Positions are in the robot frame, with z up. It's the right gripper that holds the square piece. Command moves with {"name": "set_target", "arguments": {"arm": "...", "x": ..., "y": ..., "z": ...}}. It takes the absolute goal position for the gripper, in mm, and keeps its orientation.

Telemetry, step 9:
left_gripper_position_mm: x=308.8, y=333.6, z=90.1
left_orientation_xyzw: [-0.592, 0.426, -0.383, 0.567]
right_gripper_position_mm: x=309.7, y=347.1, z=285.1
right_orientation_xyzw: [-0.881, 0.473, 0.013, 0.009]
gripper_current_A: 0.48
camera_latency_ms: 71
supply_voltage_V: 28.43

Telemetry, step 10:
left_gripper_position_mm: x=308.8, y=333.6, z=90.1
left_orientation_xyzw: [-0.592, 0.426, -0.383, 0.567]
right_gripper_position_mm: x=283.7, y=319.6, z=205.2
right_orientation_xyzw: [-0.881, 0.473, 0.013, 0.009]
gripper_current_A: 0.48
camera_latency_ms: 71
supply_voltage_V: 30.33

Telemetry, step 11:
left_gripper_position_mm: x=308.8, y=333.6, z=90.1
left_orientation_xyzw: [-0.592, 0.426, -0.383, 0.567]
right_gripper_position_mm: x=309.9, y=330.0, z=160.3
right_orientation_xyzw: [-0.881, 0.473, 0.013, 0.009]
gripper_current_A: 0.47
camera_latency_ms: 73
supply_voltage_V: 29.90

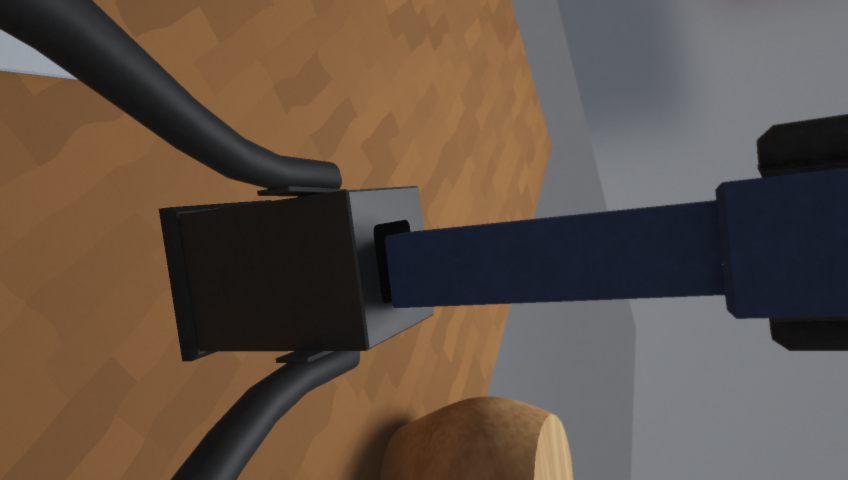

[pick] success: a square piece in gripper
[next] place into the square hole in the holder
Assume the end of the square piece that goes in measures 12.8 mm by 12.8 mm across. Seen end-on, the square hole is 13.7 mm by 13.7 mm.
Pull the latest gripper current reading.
0.47 A
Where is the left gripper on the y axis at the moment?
333.6
